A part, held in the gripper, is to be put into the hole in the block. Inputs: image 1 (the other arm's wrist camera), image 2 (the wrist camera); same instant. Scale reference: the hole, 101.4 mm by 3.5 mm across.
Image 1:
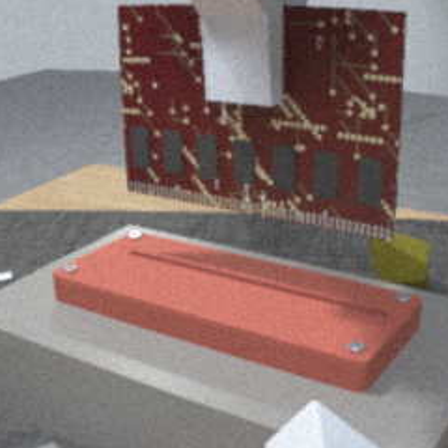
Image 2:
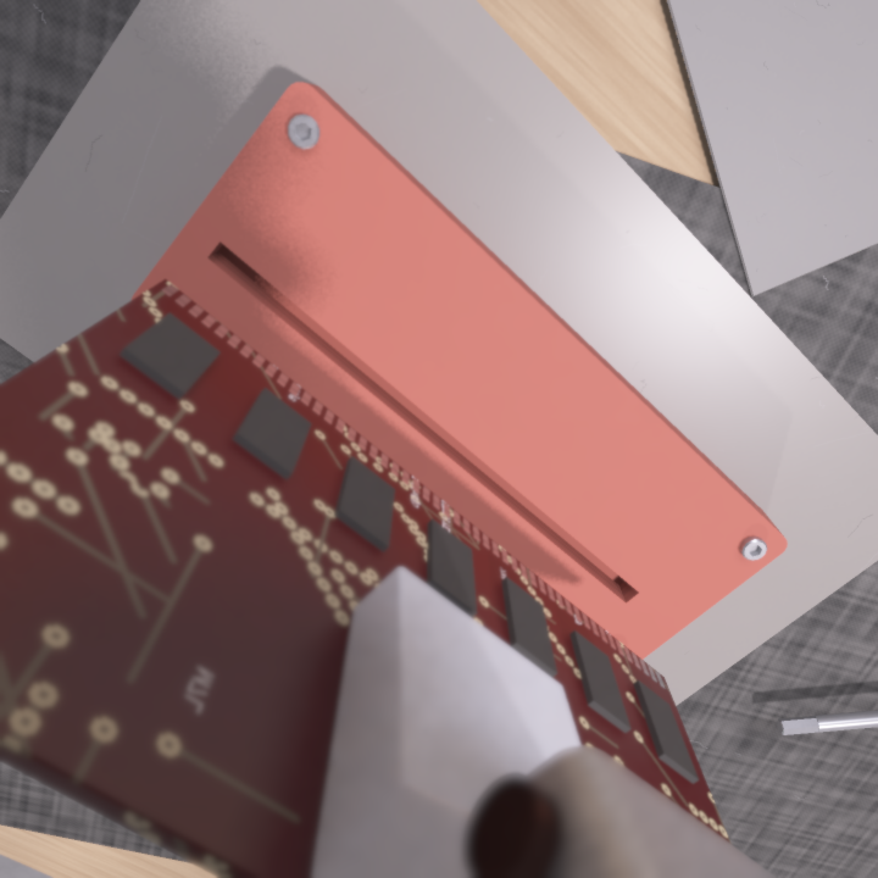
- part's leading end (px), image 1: (247,212)
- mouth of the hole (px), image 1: (246,280)
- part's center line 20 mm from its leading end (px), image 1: (246,151)
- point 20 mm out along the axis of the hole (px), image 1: (245,223)
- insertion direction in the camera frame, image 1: [-0.02, 0.89, 0.46]
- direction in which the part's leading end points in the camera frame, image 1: [-0.02, 0.89, 0.46]
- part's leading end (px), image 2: (443,506)
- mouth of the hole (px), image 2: (446,443)
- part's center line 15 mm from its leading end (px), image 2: (445,564)
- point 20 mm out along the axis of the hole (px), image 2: (447,497)
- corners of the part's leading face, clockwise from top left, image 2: (182,291), (653,668), (646,673), (175,300)
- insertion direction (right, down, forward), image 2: [0.00, -0.42, 0.91]
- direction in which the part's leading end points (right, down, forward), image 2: [0.00, -0.42, 0.91]
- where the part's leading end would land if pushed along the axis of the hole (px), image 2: (442,439)
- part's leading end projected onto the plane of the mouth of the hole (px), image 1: (248,280)

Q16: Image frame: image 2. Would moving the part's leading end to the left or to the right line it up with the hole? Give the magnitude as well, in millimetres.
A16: 0.6 mm right

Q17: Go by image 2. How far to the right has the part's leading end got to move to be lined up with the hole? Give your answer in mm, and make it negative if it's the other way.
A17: 0.6
